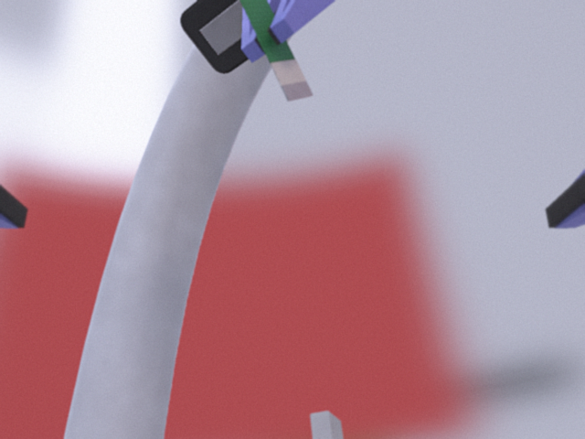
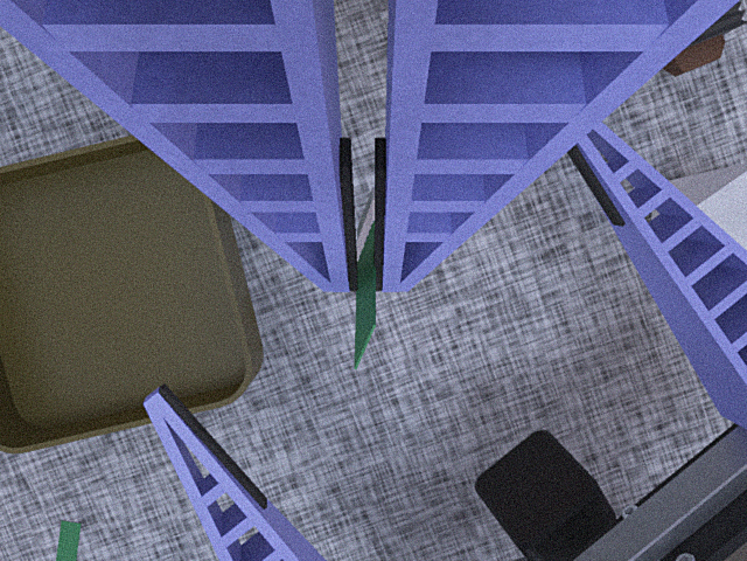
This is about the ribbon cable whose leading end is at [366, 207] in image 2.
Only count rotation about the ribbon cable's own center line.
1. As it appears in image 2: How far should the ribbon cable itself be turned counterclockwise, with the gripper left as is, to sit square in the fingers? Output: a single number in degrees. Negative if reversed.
18
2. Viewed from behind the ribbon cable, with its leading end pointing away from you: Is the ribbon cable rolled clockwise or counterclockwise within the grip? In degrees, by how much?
Clockwise, 18 degrees
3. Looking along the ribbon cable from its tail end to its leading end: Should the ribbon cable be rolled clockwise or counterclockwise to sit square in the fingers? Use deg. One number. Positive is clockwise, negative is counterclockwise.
-18
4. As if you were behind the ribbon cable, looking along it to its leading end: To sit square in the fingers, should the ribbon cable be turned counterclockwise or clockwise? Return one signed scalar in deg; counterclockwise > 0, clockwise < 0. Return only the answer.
18
